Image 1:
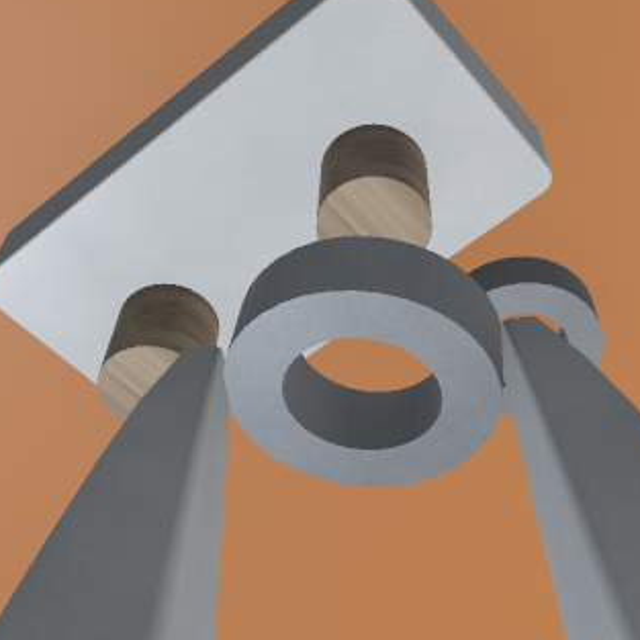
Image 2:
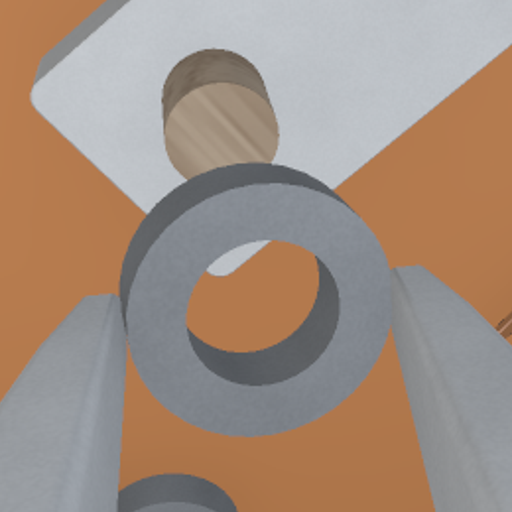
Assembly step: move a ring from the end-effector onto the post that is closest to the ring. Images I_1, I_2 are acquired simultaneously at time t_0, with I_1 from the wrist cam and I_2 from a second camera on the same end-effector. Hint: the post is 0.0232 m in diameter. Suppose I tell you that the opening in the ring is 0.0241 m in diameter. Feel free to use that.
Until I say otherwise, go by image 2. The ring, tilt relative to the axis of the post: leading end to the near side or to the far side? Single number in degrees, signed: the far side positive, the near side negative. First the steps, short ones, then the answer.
Leading end at (248, 285)
10 mm back along its center line: (261, 308)
If it were straight, that would be at (254, 316)
The difference has a component of 6.0 px to the near side
At about 5.51 px/mm, that's 6.0 / 5.51 = 1.1 mm
Its rear end leans asin(1.1 / 10) = 6° that way, so its leading end points to the far side
Answer: +6
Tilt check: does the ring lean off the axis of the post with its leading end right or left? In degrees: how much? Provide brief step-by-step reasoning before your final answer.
Leading end at (248, 285)
10 mm back along its center line: (261, 308)
If it were straight, that would be at (254, 316)
The difference has a component of 8.1 px right
At about 6.43 px/mm, that's 8.1 / 6.43 = 1.3 mm
Its rear end leans asin(1.3 / 10) = 7° that way, so its leading end points left
Answer: left, 7 degrees
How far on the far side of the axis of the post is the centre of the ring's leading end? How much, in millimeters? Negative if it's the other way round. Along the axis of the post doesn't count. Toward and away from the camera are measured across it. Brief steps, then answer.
Image 2: leading end at (248, 285), post at (222, 137)
Image 1: leading end at (371, 338), post at (374, 227)
Let g be the gap along the axis, d the offset away from image 2's camera, and s the offset to the right in image 2
s ≈ -0.5 mm
In image 2 it looks 24.6 mm out along the axis: 0.36 g + 0.93 d = 24.6
In image 1 it looks 17.6 mm out along the axis: 0.5 g - 0.85 d + 0.13 s = 17.6
Solving: g = 48.4 mm, d = 7.7 mm
Answer: +7.7
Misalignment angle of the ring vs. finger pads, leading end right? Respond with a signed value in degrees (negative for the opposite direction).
-10
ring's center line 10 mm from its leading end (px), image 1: (364, 383)
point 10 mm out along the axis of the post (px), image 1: (374, 254)
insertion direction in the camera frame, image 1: [-0.06, -0.53, 0.84]
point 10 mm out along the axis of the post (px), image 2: (225, 156)
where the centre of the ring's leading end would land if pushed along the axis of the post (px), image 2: (226, 172)
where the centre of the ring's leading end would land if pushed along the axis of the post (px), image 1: (370, 194)
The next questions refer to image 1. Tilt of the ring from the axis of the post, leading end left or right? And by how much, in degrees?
right, 6 degrees
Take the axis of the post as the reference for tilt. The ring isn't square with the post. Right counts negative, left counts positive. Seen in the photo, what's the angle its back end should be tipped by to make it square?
-6°
